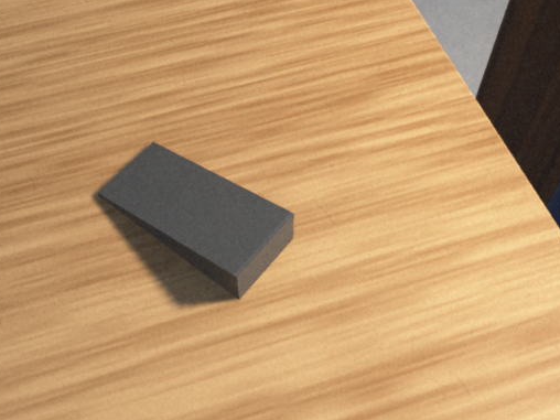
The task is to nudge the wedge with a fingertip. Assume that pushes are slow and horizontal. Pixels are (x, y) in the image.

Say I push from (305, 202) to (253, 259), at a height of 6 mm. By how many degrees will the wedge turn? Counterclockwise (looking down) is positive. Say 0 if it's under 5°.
-26
